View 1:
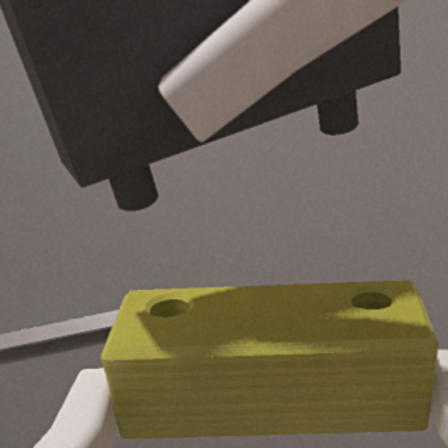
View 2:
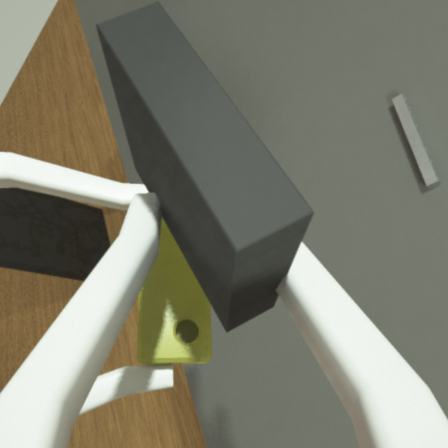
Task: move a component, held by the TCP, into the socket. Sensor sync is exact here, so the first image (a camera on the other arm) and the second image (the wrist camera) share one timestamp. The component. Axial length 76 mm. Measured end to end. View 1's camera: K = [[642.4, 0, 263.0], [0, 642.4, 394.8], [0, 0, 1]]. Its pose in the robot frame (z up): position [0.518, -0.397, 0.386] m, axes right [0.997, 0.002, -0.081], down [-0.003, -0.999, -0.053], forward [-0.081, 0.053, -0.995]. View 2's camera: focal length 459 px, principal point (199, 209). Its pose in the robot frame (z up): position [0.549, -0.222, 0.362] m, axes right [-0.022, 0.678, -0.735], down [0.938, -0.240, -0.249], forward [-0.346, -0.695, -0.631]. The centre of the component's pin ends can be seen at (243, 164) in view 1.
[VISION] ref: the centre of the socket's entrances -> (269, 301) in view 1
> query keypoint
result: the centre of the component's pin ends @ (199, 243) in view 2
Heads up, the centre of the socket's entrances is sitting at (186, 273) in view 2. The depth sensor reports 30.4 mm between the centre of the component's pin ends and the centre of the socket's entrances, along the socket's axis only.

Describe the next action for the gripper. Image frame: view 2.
Swing the component's back end 4° right and 8° down in the image, pivoting on its leading end. Turn it 27° clockwise, as seen from its back end. Move the component 4.2 mm left and 4.4 mm down in the image. Then guide it straight in.
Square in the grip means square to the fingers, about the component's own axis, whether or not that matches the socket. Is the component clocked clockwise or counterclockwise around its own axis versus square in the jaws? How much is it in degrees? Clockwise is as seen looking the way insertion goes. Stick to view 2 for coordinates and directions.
counterclockwise, 27°
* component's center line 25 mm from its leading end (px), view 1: (215, 33)
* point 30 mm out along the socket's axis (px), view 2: (188, 255)
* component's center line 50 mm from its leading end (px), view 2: (194, 169)
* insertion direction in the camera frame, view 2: [-0.05, 0.34, 0.94]
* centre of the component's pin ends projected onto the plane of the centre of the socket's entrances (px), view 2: (196, 263)
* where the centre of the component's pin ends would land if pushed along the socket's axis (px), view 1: (252, 293)
